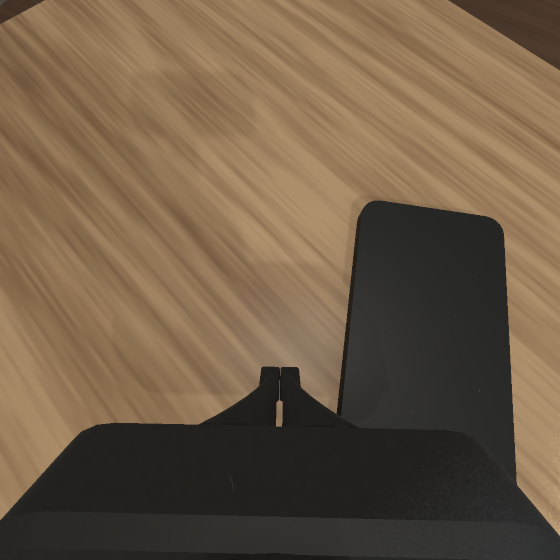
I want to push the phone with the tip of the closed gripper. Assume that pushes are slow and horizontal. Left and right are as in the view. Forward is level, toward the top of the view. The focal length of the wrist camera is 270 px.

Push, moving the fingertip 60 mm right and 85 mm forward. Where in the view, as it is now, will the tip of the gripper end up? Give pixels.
(386, 214)

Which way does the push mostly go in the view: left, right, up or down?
up

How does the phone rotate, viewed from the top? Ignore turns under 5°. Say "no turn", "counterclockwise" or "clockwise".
clockwise
